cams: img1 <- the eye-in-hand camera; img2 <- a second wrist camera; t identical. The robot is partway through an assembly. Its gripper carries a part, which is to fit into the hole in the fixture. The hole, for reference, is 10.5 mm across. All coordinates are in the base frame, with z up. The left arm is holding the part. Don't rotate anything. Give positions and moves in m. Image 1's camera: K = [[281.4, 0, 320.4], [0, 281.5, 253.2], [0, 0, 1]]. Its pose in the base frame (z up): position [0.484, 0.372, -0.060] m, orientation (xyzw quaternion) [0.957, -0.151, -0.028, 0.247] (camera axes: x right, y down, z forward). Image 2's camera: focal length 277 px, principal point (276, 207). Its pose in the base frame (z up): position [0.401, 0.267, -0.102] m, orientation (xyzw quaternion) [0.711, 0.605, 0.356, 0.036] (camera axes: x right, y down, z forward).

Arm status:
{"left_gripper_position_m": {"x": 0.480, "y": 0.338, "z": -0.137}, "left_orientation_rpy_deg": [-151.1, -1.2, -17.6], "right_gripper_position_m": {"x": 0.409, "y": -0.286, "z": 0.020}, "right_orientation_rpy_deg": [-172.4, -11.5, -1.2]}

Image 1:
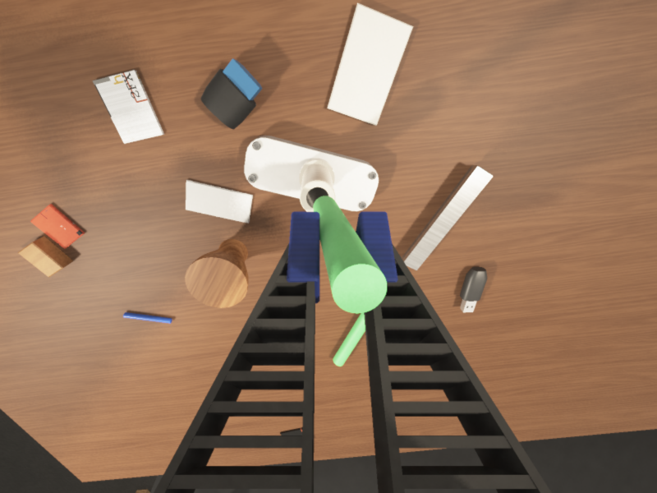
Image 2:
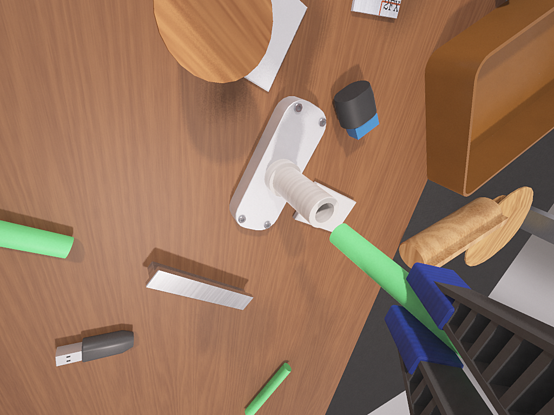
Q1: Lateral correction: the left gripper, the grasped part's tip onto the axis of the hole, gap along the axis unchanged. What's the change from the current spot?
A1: {"x": -0.003, "y": 0.001, "z": 0.000}
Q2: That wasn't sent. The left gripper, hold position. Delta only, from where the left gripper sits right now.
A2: {"x": 0.000, "y": 0.000, "z": 0.000}
